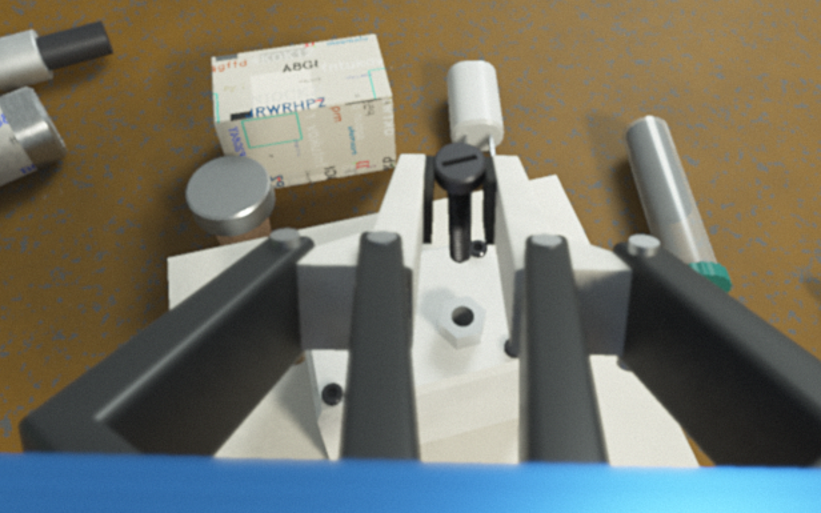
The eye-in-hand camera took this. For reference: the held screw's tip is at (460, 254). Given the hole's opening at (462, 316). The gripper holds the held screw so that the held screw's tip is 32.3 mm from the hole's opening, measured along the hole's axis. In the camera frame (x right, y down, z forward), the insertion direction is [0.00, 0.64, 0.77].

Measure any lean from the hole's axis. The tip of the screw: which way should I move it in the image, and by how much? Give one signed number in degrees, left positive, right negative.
2°
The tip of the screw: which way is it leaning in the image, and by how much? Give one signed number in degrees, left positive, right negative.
-2°
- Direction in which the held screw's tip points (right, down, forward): [0.03, 0.62, 0.78]
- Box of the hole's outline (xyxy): [451, 305, 474, 327]
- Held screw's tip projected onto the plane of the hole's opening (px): (457, 315)
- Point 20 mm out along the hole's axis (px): (465, 280)
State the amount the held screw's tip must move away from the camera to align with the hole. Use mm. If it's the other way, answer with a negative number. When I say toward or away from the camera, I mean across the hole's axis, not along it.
-0.1
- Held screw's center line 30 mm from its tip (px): (459, 182)
